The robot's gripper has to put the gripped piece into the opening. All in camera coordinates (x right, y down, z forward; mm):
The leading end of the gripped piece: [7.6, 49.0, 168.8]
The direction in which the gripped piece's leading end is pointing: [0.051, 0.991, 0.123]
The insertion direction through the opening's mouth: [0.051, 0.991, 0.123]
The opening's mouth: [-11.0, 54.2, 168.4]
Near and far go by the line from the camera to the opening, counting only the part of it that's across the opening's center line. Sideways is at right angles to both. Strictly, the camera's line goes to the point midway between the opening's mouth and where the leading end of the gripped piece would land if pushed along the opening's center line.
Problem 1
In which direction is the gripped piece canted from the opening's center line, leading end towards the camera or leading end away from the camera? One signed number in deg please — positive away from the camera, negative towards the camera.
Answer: 0.0
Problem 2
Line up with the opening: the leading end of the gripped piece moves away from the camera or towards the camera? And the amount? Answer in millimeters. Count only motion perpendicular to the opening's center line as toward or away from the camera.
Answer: 0 mm
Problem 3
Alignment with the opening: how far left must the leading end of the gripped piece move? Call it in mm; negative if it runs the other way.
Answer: 19
